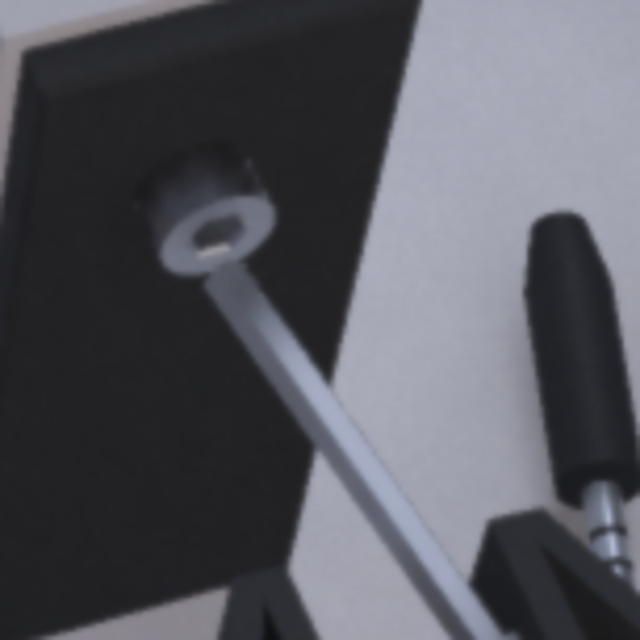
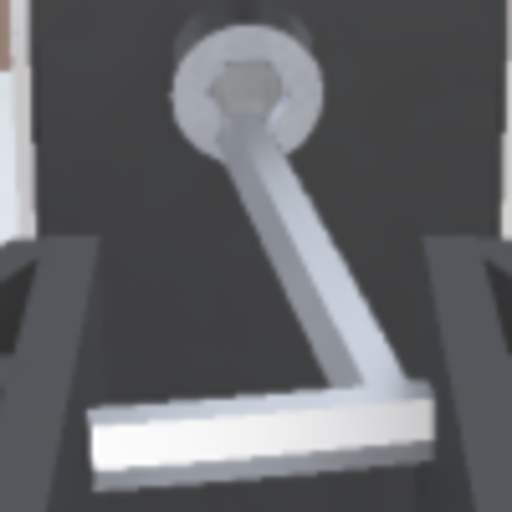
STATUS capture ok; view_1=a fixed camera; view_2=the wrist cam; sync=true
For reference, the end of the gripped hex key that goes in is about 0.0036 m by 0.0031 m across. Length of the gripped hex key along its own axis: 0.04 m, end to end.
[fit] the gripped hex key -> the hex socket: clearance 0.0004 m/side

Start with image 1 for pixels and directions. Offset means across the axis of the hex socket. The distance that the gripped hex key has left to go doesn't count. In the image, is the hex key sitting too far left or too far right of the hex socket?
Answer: Left
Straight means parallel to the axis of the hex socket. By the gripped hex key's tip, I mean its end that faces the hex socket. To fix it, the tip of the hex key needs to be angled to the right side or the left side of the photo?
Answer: It needs to be angled to the right side.
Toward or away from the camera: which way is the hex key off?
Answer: Away from the camera
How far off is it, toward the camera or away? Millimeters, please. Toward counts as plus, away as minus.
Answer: -1.5 mm
